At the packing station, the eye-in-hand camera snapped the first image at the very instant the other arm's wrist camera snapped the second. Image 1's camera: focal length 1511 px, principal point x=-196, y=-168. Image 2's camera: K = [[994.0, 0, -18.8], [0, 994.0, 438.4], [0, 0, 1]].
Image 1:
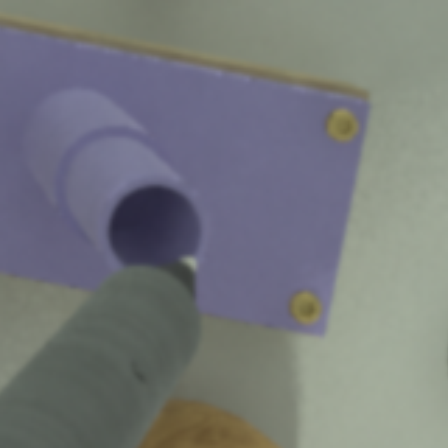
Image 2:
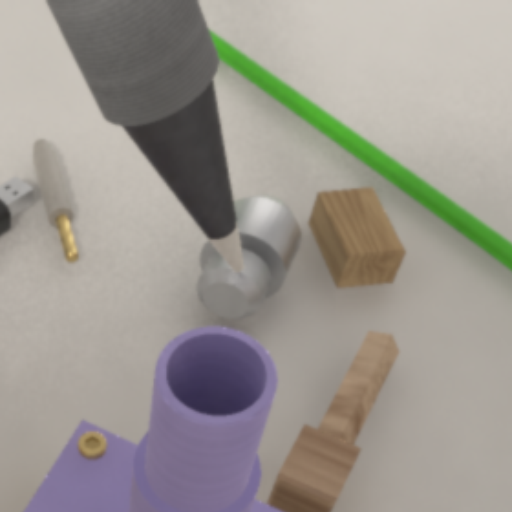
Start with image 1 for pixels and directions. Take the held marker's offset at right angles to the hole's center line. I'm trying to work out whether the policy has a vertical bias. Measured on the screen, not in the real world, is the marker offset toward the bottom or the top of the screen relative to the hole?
Top
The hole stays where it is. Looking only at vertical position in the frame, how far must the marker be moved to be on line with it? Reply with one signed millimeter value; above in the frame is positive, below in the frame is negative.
-1.6 mm
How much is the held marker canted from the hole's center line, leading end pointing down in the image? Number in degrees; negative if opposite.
0.7
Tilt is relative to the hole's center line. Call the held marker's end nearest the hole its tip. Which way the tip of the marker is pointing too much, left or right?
It points too much to the right.
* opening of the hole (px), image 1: x=154, y=231
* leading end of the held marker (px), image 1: x=191, y=262
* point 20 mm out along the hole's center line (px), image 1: x=186, y=267
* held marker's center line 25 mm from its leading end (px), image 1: x=154, y=310
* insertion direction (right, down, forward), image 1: [0.00, 0.00, 1.00]
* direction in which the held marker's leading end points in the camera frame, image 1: [0.42, 0.01, 0.91]
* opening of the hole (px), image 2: x=216, y=373
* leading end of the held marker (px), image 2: x=238, y=268
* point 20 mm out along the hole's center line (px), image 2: x=233, y=290
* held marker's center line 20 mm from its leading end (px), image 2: x=188, y=152
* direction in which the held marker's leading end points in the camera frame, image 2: [0.47, 0.57, 0.67]
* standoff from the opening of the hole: 22.7 mm
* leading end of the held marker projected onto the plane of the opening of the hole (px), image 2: x=218, y=365
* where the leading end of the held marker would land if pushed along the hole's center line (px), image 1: x=154, y=221
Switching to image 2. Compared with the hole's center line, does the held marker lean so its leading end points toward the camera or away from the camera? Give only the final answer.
toward
